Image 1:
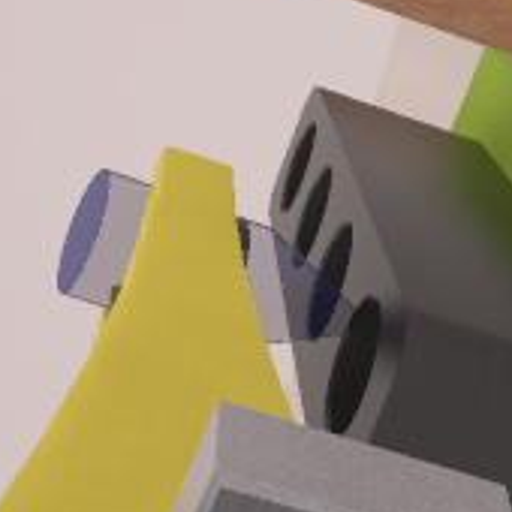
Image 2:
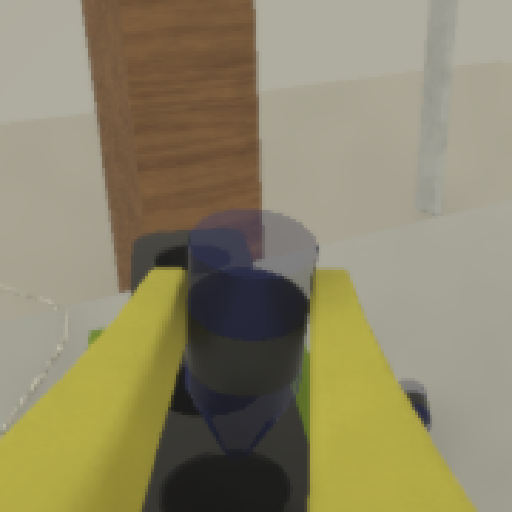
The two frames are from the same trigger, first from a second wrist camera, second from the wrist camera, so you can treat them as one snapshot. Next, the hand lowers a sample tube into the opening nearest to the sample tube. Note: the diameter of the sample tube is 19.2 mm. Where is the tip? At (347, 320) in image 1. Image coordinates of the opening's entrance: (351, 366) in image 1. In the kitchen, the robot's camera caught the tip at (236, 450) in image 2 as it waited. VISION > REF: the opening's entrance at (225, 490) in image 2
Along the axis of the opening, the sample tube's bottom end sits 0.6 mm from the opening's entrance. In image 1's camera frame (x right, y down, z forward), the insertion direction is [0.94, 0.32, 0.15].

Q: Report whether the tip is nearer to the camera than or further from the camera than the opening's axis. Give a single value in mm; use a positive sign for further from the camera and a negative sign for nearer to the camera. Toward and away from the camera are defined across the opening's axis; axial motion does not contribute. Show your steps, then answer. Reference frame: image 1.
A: Image 1: tip at (347, 320), opening at (351, 366)
Image 2: tip at (236, 450), opening at (225, 490)
Let g be the gap along the axis, d the offset away from image 1's camera, and s the offset downward in image 1
s ≈ -6.5 mm
In image 1 it looks 2.6 mm out along the axis: 0.97 g + 0.26 d = 2.6
In image 2 it looks 2.6 mm across the axis (right is positive): -0.41 d - 0.91 s = 2.6
Solving: g = 0.5 mm, d = 8.1 mm
=> 8.1
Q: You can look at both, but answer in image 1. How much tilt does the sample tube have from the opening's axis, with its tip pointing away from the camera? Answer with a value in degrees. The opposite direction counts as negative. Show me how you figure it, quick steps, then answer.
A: If it were straight, the sample tube would be seen about 76° from end-on
It's seen about 65° from end-on
Its back end leans 76 - 65 = 11° nearer to the camera, so its tip points further from the camera
=> 11
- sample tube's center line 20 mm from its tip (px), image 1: (234, 281)
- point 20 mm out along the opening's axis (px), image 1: (225, 327)
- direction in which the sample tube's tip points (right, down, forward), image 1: [0.88, 0.35, 0.33]
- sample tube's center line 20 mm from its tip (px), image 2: (243, 367)
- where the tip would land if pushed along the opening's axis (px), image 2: (236, 452)
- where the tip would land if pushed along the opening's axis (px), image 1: (350, 321)
